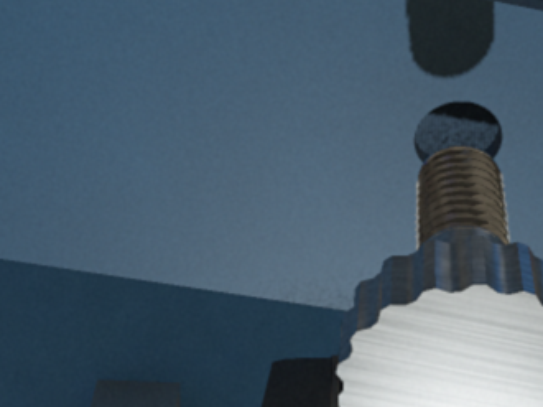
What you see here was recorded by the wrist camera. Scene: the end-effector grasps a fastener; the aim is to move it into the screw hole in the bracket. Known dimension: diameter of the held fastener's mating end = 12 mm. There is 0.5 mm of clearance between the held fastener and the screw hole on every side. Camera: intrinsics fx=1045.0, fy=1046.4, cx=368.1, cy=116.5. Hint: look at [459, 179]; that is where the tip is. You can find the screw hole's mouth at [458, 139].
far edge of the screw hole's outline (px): [465, 175]
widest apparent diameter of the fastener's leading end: 83 px
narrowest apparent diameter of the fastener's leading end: 69 px
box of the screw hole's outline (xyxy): [414, 101, 502, 176]
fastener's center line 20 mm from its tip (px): [464, 272]
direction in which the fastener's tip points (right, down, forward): [0.04, -0.51, 0.86]
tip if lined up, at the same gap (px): [466, 178]
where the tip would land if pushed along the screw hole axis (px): [451, 140]
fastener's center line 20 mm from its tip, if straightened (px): [477, 272]
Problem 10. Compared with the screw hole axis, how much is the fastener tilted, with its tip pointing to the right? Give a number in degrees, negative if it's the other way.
4
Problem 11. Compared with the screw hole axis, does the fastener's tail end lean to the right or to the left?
left
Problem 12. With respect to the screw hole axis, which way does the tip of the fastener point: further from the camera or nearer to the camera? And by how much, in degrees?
1° further
